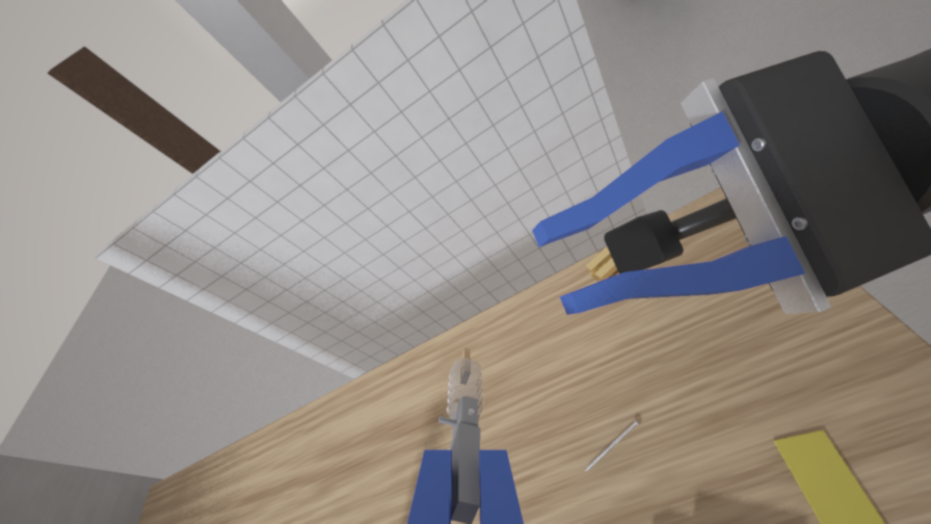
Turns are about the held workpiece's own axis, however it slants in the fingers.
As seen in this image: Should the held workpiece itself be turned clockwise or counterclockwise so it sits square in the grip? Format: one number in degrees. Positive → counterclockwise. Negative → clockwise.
+17
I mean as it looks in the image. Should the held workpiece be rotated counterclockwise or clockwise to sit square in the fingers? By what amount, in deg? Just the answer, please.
Counterclockwise, 17 deg
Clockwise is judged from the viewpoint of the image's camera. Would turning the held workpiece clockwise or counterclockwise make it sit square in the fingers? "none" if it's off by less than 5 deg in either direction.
Counterclockwise
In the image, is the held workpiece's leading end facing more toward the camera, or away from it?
Away
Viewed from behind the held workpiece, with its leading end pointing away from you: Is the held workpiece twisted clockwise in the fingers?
Yes
